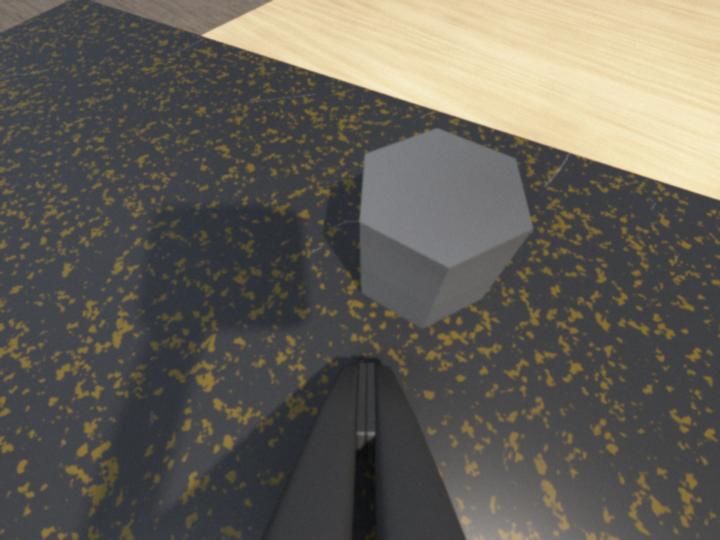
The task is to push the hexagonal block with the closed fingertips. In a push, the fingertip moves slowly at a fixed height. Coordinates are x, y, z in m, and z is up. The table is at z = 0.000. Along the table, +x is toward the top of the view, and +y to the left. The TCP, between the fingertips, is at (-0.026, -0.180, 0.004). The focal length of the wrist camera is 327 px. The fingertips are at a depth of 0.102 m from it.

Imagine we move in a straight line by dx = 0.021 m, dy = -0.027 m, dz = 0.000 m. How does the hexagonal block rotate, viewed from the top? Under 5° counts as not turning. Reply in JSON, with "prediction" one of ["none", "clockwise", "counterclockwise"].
{"prediction": "counterclockwise"}

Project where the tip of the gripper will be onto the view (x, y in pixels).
(445, 311)

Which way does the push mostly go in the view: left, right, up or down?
right

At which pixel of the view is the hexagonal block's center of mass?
(429, 233)

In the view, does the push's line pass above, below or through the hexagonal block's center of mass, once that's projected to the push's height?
Below it

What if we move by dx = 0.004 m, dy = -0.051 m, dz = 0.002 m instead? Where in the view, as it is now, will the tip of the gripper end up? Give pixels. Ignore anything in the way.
(528, 360)

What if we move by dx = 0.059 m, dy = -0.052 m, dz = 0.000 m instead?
(494, 224)
